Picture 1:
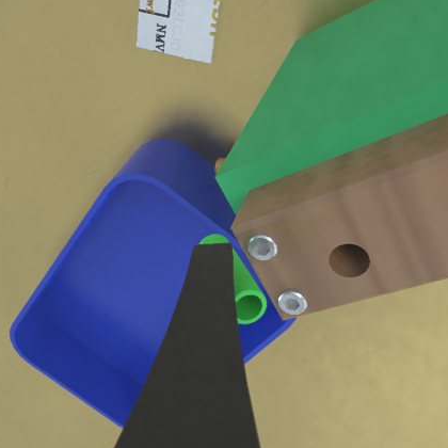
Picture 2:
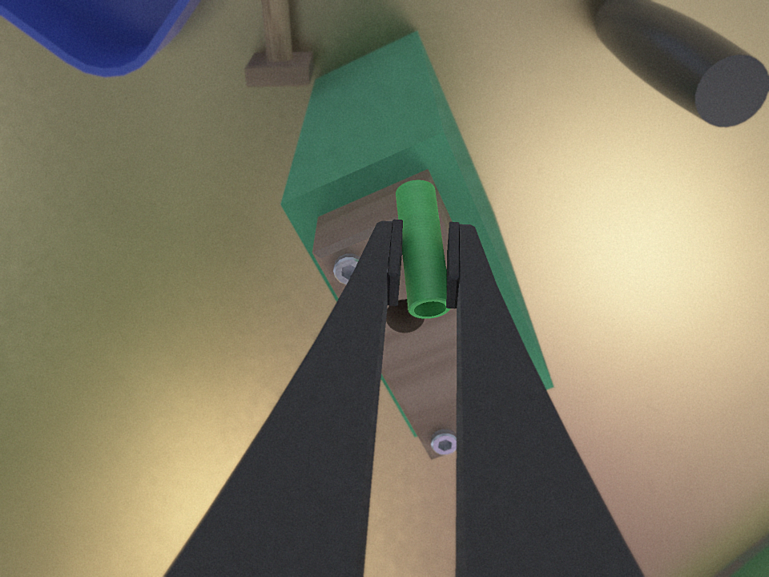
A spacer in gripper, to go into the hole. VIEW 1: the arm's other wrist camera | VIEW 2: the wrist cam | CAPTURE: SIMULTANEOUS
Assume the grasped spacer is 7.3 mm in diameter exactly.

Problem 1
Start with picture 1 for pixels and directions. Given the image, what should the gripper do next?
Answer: Swing the spacer's tail end 28° to the left and 15° further from the camera, pivoting on its leading end. Move the spacer 27.0 mm to the right and 7.0 mm nearer to the camera. Then guide it straight in.
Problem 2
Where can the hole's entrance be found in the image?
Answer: [349, 261]
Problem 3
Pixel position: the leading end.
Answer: [213, 249]
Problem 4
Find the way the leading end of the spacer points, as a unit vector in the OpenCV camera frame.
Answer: [-0.22, -0.52, 0.82]
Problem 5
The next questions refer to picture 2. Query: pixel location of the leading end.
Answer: [415, 192]
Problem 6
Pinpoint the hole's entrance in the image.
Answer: [405, 316]
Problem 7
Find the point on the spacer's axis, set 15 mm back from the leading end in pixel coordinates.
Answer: [424, 262]
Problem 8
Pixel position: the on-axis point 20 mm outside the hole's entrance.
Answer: [409, 374]
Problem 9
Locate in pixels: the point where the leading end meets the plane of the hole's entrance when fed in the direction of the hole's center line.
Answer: [414, 188]
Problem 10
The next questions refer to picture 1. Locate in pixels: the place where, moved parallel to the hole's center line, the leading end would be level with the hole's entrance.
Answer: [216, 244]
